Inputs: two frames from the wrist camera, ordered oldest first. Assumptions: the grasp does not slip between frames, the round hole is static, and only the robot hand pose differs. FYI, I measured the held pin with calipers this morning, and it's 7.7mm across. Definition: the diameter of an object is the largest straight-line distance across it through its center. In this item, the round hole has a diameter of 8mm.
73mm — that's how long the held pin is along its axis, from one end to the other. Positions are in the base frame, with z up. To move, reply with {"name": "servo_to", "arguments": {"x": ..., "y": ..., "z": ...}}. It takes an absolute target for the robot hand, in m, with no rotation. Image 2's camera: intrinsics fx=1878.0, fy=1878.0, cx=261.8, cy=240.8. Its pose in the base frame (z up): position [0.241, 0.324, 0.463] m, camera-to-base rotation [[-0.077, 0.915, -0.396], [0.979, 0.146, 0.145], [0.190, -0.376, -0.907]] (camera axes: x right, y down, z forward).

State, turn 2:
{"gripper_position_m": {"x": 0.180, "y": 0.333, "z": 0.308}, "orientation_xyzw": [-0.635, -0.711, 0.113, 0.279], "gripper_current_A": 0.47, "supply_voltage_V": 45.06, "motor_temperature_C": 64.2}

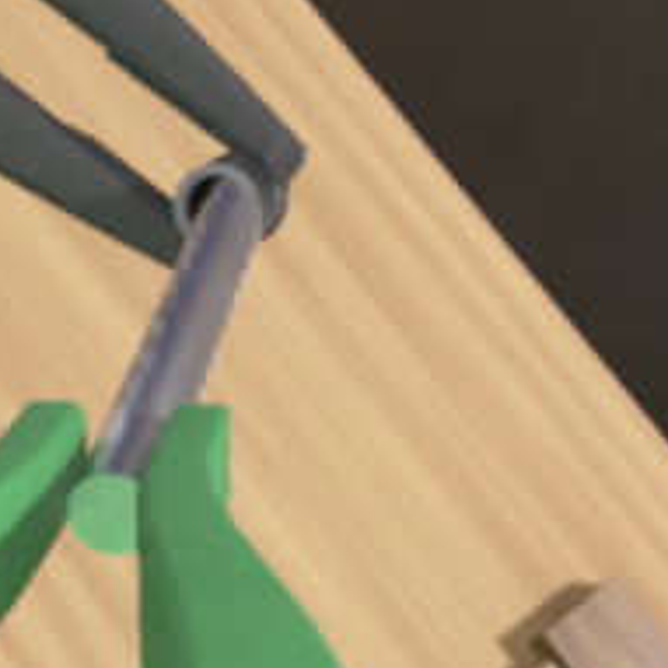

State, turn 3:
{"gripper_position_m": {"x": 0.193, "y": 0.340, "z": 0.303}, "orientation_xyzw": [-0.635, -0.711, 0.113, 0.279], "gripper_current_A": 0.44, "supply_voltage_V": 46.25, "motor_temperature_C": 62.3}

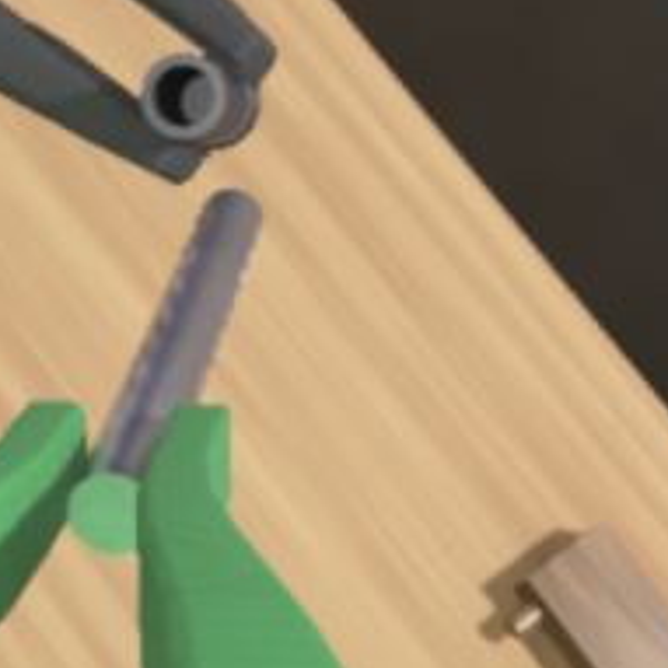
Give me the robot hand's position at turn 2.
{"x": 0.180, "y": 0.333, "z": 0.308}
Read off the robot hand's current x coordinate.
0.193 m
